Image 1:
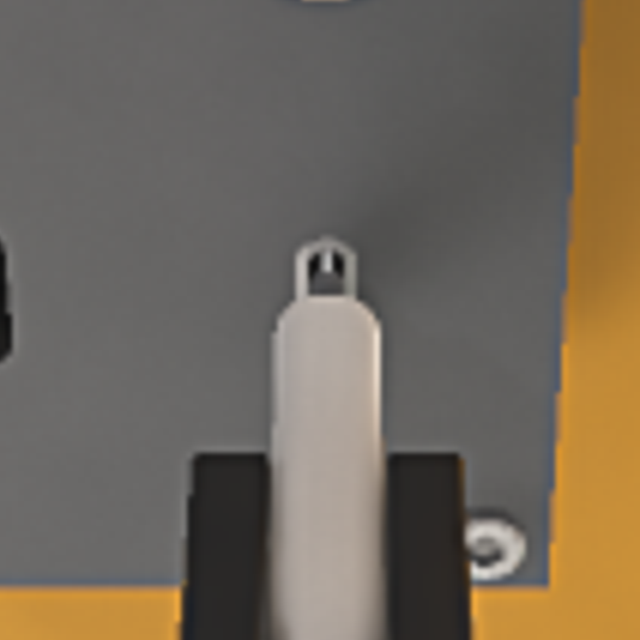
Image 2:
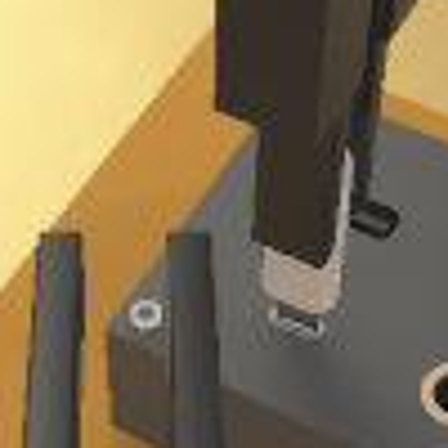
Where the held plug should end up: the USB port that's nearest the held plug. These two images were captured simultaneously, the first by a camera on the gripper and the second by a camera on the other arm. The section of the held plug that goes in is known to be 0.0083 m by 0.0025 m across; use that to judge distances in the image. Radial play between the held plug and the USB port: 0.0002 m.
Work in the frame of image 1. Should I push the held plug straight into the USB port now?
Yes. It's lined up and straight, so push it straight in.
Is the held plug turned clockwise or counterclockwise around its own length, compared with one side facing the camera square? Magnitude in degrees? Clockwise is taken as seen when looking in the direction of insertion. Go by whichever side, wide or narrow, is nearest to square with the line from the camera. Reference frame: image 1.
0°
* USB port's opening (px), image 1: (326, 296)
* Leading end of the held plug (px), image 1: (327, 314)
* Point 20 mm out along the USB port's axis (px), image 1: (325, 451)
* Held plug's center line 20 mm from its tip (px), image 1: (327, 472)
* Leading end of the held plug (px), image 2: (297, 313)
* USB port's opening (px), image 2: (296, 321)
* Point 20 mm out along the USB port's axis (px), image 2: (303, 252)
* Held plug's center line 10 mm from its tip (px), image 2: (300, 279)
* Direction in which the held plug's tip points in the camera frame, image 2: [0.03, 0.59, 0.80]
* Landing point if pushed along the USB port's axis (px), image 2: (296, 322)
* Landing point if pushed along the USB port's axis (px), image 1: (328, 296)
